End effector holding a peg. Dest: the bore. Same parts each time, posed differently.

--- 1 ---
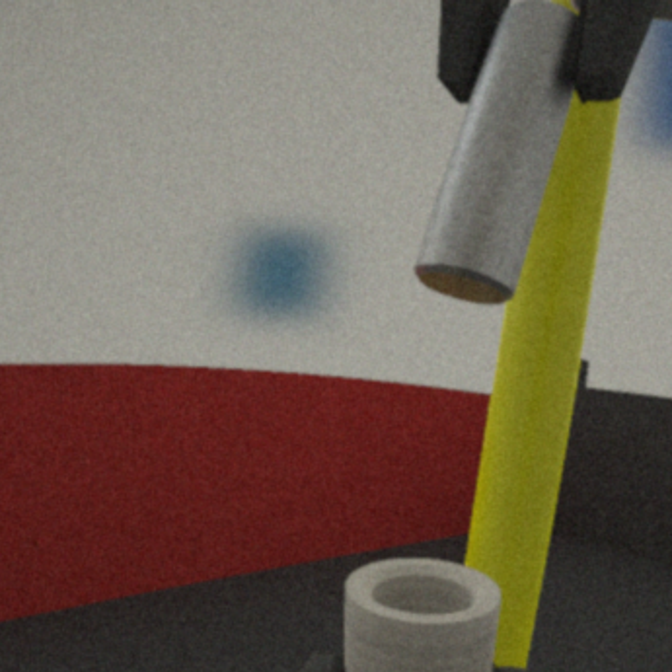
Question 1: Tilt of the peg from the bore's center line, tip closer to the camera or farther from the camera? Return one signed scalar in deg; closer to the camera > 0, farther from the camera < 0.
11.6
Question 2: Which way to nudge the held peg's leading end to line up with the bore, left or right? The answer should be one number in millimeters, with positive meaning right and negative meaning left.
-1.9
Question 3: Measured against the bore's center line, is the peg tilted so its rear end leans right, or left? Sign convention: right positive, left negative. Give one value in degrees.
10.0
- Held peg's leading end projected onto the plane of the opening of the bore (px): (434, 589)
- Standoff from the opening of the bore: 47.4 mm

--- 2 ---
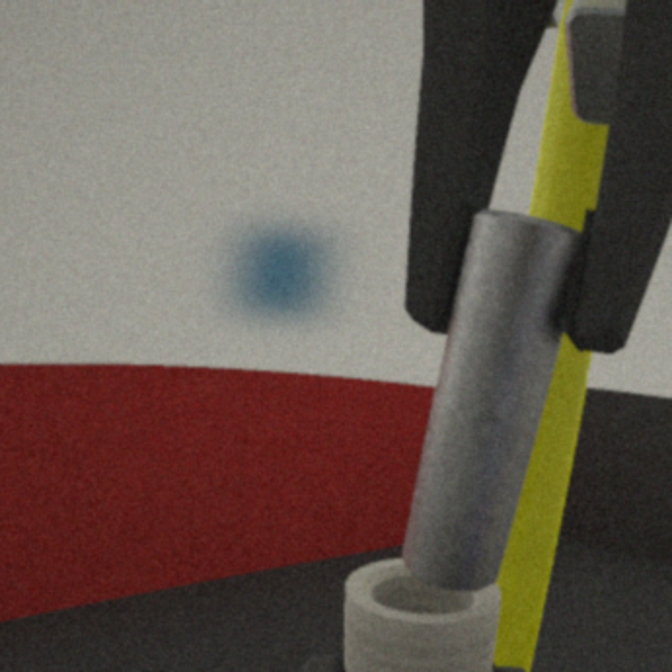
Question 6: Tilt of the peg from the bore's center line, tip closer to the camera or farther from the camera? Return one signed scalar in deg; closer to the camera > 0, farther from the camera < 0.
-5.5
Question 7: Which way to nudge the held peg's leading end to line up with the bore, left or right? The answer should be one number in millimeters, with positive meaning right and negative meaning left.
-3.9
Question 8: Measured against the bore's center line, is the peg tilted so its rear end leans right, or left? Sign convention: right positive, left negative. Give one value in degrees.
6.9
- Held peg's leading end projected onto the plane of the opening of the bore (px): (446, 600)
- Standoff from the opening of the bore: 5.2 mm

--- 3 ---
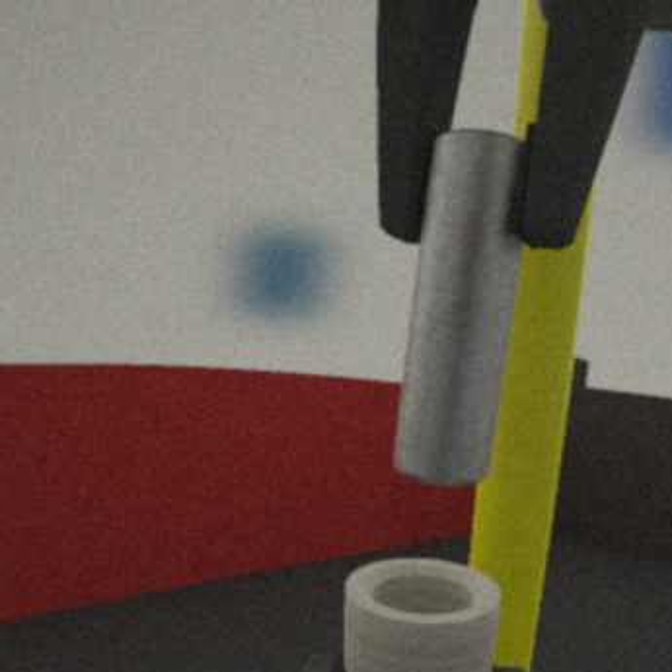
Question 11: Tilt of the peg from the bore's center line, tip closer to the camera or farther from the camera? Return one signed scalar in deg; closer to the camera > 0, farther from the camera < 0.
-0.8
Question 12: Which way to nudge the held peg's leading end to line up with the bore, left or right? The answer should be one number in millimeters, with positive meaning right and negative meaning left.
-1.3
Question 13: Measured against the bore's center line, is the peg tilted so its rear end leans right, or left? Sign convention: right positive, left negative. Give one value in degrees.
2.2
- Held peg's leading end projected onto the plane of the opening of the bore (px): (431, 582)
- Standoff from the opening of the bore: 18.6 mm

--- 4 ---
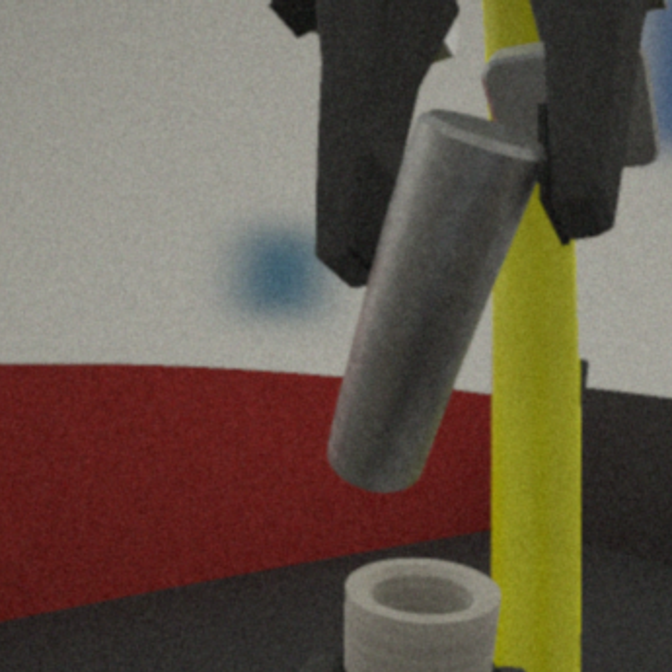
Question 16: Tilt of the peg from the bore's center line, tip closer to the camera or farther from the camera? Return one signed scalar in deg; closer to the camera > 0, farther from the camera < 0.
-29.1
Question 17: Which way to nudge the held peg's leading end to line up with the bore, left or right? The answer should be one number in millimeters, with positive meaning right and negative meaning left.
9.1
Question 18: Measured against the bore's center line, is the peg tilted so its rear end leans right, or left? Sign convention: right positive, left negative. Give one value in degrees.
11.1
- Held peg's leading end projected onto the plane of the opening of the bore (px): (368, 580)
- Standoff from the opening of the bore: 20.0 mm
